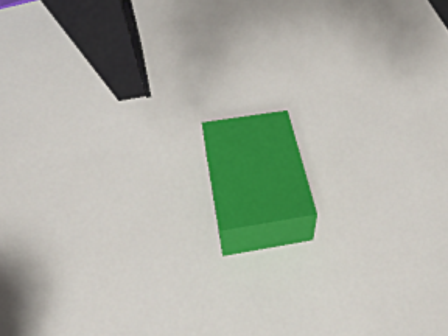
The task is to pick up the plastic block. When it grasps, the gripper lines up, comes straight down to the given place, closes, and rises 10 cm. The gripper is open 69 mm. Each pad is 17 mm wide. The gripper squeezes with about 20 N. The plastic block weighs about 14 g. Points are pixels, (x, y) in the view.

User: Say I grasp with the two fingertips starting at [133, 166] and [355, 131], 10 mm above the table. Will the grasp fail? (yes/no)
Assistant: no
